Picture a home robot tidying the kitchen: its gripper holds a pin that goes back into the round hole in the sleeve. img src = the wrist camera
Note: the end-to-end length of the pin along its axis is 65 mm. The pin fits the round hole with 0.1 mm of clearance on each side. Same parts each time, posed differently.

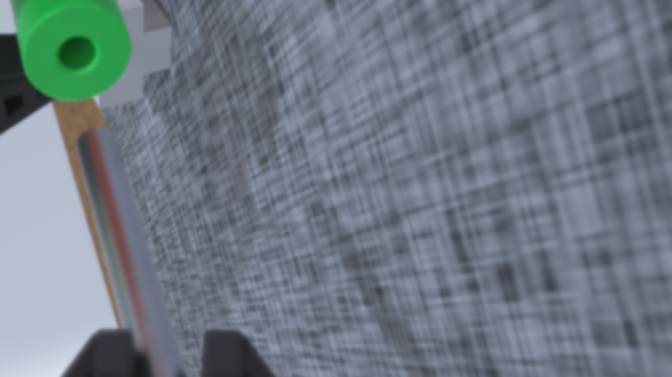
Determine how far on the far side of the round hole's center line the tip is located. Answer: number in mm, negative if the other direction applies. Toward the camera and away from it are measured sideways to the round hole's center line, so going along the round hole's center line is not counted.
-1.0

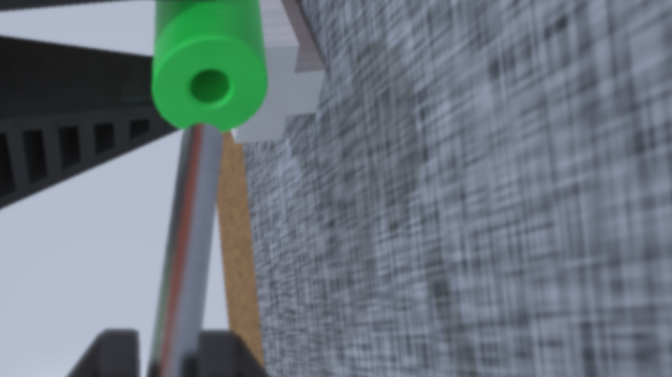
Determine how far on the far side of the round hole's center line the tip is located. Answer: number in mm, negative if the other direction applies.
-1.0

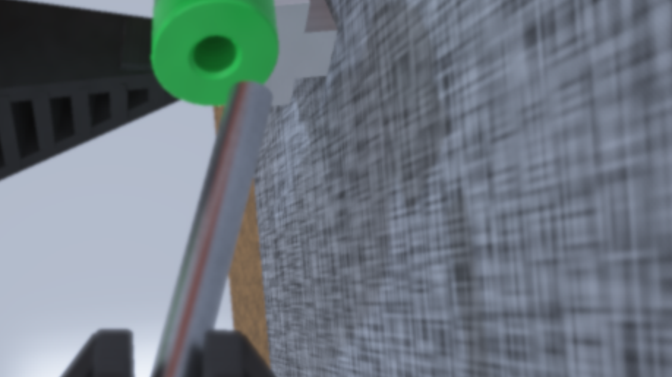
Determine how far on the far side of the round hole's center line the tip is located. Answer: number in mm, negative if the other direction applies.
-0.7

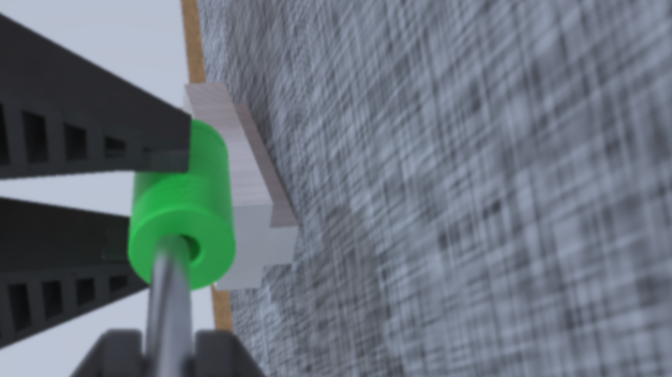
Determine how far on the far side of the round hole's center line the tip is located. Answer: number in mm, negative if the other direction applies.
-2.9

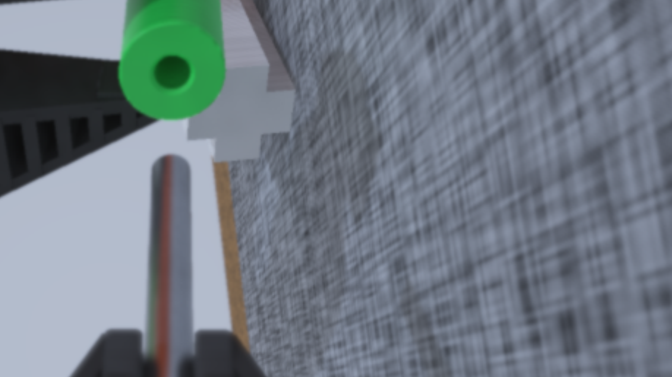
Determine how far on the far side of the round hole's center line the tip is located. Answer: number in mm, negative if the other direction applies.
4.3

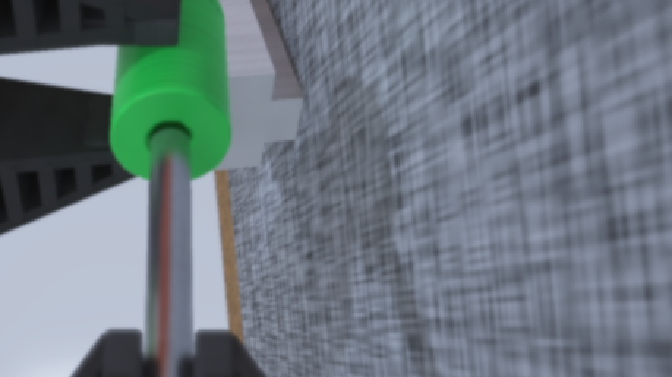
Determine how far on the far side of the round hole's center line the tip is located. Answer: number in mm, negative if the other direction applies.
0.0
